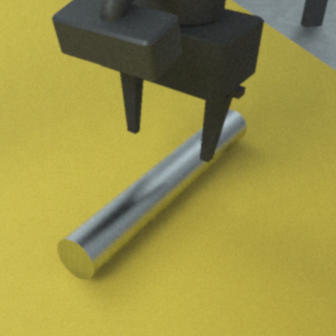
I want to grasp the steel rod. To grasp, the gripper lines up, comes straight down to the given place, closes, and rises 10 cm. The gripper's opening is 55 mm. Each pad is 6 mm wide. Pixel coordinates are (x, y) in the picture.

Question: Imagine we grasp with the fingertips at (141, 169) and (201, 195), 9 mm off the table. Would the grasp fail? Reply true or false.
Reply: false
